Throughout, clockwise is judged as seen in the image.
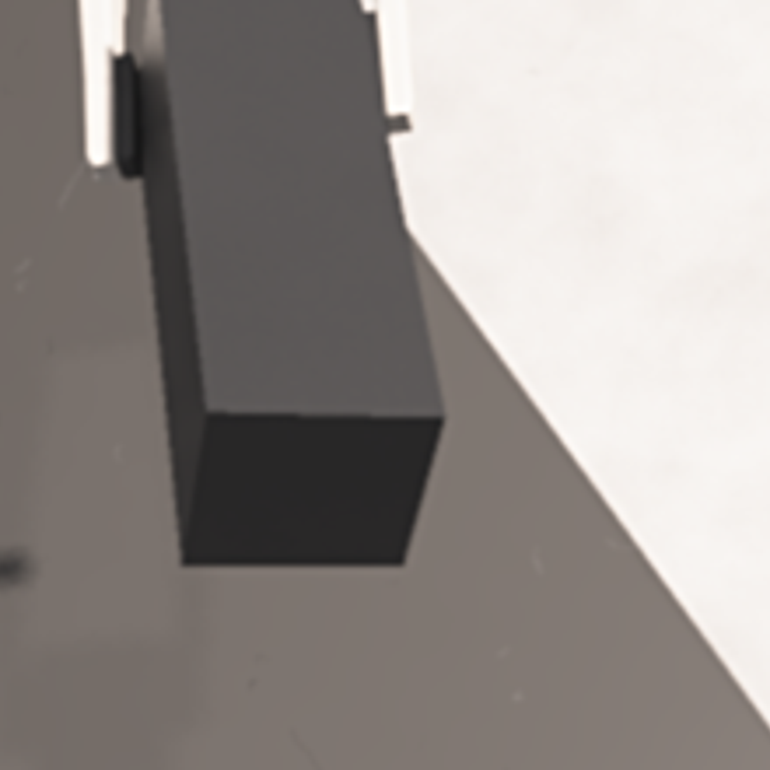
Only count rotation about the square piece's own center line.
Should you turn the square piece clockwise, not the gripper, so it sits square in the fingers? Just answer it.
No

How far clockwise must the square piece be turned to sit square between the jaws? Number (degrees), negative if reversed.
-21
